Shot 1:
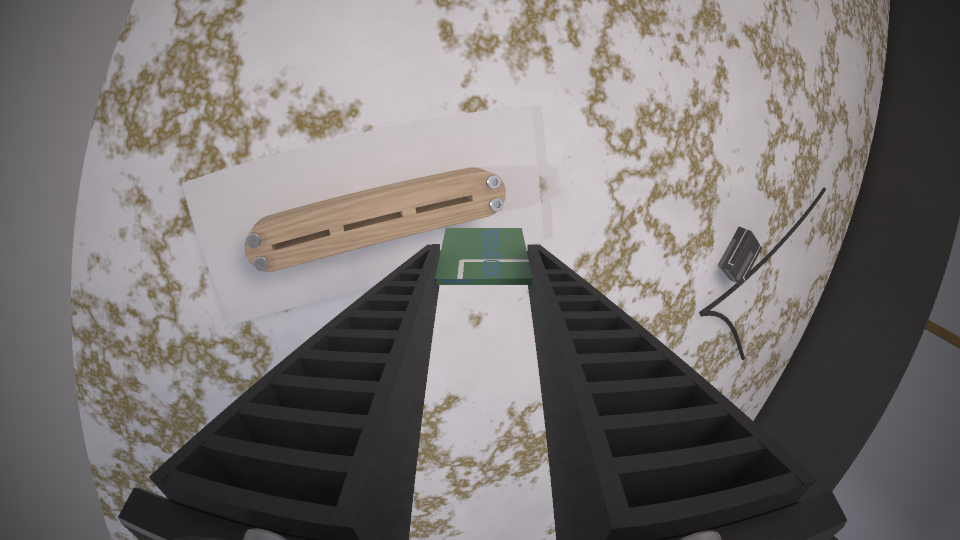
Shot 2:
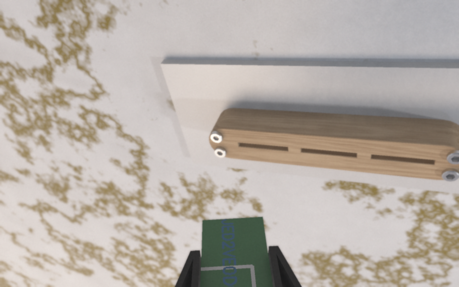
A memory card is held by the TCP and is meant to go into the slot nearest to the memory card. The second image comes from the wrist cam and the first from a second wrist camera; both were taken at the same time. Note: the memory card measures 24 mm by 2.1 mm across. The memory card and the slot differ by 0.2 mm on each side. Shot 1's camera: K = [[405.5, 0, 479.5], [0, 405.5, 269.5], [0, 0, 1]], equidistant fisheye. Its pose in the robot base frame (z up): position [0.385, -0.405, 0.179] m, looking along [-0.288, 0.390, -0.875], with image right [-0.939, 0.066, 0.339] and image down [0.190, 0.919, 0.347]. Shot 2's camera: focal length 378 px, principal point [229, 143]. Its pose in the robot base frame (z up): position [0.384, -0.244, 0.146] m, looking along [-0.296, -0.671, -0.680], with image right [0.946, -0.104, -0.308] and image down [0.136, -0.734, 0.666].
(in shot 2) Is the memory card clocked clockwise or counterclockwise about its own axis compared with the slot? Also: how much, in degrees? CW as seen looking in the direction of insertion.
7° clockwise
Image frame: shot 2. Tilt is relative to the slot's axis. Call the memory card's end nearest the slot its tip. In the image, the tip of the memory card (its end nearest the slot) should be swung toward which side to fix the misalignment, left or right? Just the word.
right
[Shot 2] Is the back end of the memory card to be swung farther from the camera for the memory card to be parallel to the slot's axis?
yes
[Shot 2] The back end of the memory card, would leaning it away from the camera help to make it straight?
Yes
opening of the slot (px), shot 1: [444, 204]
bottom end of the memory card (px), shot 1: [483, 230]
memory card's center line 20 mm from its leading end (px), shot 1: [483, 259]
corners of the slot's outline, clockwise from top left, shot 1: [415, 208], [472, 195], [472, 201], [416, 213]
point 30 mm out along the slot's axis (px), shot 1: [467, 221]
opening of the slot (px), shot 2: [262, 146]
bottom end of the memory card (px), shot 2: [232, 219]
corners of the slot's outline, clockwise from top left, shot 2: [237, 142], [287, 147], [288, 151], [238, 146]
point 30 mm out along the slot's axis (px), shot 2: [244, 195]
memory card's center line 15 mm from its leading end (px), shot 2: [234, 250]
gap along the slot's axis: 43.1 mm
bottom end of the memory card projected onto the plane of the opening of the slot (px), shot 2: [260, 146]
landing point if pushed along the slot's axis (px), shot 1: [447, 203]
